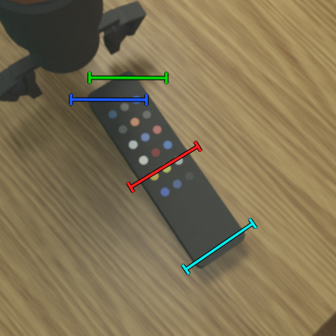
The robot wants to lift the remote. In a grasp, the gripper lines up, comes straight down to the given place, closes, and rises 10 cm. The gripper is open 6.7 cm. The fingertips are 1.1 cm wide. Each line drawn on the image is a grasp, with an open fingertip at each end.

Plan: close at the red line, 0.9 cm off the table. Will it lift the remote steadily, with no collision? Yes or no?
Yes
